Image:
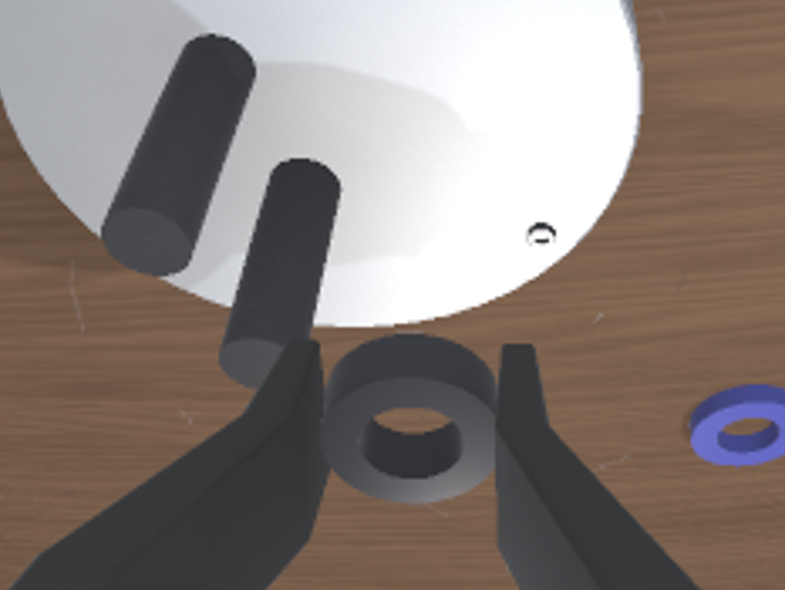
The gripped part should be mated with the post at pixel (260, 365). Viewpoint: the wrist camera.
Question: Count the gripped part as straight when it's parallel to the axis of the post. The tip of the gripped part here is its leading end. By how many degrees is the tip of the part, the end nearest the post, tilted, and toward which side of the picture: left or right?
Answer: 2° to the left

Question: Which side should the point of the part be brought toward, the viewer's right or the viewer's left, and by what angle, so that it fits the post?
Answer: The viewer's right, 2°

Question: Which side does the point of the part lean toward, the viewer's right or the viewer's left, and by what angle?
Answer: The viewer's left, 2°

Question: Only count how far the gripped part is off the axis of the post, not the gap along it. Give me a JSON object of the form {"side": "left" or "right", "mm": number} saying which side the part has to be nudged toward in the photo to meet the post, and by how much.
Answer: {"side": "left", "mm": 22.9}

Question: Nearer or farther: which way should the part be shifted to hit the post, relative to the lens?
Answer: Farther

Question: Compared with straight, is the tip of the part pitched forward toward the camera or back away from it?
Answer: The tip is pitched back away from the camera.

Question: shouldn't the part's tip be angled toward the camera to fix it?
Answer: yes
